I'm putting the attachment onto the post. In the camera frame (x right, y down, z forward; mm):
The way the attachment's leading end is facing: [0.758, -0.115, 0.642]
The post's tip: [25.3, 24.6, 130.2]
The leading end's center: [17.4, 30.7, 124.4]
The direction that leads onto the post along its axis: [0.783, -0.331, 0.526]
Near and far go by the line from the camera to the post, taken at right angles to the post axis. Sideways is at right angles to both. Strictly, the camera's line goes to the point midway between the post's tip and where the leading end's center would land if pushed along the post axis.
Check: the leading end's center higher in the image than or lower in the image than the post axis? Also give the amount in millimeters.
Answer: 2.4 mm lower
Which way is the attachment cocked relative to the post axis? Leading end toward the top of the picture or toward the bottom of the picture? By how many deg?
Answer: 8 degrees down
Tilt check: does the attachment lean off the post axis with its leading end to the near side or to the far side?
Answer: far side
